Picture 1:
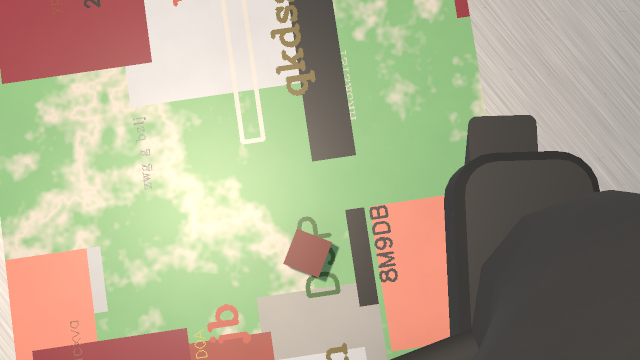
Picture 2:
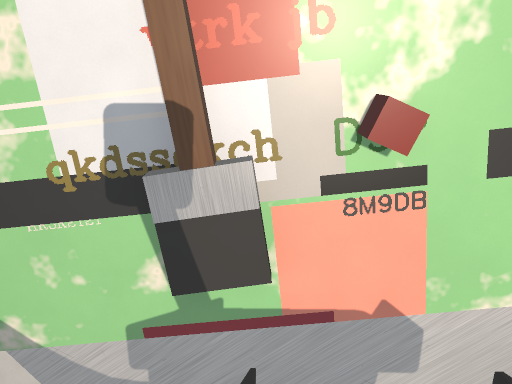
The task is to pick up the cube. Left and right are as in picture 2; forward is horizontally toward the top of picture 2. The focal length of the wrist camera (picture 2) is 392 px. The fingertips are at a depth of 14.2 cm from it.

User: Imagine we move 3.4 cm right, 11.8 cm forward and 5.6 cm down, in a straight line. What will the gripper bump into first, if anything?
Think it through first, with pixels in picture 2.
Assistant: Path of the gripper's tip: (373, 380) to (445, 44)
Height above the table: 9.1 cm to 3.5 cm
Nothing is in the way.
Answer: Nothing

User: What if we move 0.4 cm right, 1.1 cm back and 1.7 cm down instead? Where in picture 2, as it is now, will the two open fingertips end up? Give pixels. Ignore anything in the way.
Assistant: (267, 370) and (475, 373)

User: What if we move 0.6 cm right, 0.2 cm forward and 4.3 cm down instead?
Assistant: (270, 306) and (454, 308)

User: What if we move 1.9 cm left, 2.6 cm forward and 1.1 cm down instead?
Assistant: (204, 296) and (435, 299)
